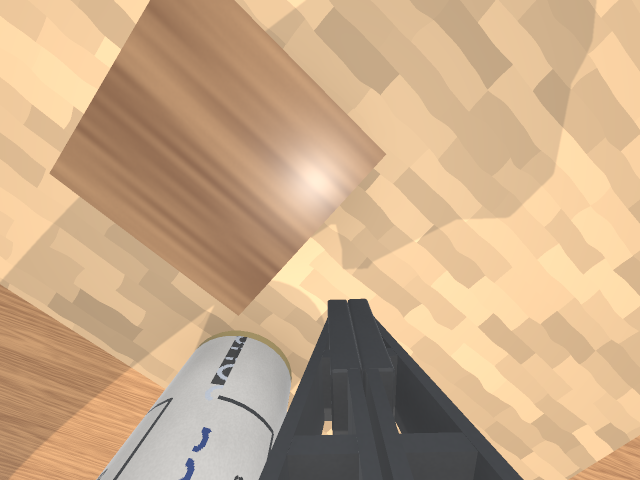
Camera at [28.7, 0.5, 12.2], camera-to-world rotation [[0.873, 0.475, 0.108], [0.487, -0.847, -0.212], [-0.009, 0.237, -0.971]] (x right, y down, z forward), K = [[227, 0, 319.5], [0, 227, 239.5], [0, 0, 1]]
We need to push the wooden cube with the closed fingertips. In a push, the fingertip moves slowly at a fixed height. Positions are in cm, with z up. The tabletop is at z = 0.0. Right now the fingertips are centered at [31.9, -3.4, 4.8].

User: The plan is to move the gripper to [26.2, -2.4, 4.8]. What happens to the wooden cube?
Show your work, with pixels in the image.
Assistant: The push goes from [347, 323] to [215, 227].
In the image, it goes mostly left.
The center of mass is at [251, 171]. Projected to the push's height, it's at [235, 167].
The push's line passes below the center of mass.
Pushing left, below the center of mass, turns it clockwise.
Answer: It slides, and turns clockwise by about 35° (seen from above).
